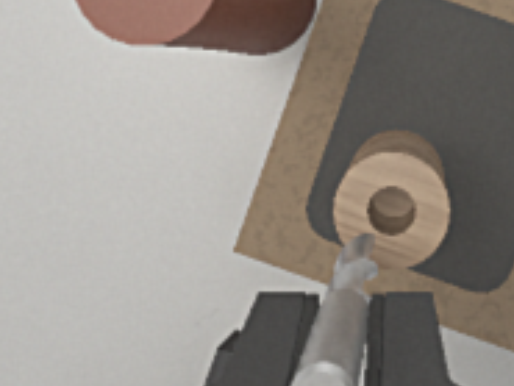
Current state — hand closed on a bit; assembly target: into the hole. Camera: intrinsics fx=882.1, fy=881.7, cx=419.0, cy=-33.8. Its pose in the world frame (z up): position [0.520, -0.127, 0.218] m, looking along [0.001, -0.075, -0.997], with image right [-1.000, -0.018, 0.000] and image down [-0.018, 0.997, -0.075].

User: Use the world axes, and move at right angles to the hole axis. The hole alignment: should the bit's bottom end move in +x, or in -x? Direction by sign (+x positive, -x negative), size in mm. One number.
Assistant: -5.4

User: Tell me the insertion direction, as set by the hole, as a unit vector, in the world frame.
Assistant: [0.00, 0.00, -1.00]

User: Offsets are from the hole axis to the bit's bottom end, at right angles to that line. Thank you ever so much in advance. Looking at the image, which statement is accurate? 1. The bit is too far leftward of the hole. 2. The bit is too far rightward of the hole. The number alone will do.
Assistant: 1

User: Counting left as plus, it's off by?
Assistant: 5.5 mm

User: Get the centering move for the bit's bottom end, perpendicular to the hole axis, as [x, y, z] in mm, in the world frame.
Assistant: [-5.4, -7.3, 0.0]

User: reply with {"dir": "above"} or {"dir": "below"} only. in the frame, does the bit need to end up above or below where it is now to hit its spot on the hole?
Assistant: {"dir": "above"}

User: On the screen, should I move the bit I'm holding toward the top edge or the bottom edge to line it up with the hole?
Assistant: top
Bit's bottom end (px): (361, 250)
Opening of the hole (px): (391, 210)
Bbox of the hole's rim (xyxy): [367, 186, 415, 235]
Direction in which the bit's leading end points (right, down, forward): [0.00, 0.08, 1.00]

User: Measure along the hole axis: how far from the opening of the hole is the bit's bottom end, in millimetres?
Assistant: Can't tell exactly when looking along the axis: about 0 to 6 mm. A side view would settle it.
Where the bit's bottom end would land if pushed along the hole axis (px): (361, 250)
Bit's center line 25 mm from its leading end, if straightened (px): (351, 289)
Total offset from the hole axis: 9.0 mm
